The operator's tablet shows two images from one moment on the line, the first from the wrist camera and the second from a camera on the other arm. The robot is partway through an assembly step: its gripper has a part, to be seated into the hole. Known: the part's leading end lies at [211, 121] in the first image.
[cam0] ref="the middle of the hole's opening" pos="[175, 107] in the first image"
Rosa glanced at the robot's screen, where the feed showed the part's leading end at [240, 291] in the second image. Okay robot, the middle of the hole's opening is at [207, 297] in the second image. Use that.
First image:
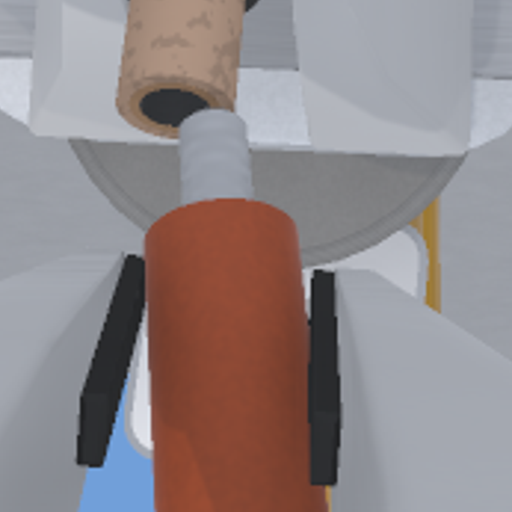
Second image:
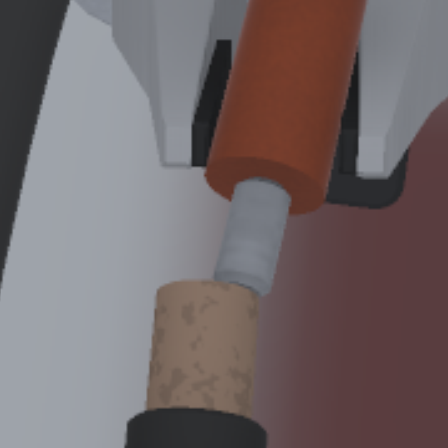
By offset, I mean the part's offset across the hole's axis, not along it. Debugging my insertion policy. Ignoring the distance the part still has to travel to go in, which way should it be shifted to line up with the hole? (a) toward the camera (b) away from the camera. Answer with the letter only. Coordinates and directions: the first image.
a

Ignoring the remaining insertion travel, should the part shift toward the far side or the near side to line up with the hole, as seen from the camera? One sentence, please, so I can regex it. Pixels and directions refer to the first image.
It should shift toward the near side.

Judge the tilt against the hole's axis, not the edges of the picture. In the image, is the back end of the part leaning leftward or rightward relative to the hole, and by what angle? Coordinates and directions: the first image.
Rightward, 8°

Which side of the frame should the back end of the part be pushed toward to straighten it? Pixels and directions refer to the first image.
Left

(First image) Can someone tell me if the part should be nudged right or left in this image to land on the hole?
It should be nudged left.

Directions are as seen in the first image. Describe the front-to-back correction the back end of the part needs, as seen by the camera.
Leaning away from the camera

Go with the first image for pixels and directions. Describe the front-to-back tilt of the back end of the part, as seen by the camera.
Leaning toward the camera

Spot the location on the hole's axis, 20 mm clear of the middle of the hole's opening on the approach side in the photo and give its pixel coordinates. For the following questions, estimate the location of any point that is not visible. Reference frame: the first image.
[148, 341]

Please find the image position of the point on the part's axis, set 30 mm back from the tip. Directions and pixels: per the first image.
[239, 481]

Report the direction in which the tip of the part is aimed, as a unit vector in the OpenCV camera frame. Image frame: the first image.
[-0.08, -0.71, 0.70]

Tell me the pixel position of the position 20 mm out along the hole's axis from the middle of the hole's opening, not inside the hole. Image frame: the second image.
[223, 104]

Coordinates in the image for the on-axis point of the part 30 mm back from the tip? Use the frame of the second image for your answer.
[303, 22]

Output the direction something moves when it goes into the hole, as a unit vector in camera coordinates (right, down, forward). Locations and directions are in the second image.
[-0.07, 0.89, -0.44]

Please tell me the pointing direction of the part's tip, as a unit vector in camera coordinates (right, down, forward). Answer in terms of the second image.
[-0.22, 0.85, -0.48]

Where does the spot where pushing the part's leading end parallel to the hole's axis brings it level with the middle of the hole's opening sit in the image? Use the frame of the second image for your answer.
[239, 295]

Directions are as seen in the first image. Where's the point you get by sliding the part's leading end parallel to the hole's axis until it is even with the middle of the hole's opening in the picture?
[212, 116]

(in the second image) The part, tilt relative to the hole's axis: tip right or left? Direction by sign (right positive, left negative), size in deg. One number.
-9

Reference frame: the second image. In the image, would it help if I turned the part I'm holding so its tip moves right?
Yes
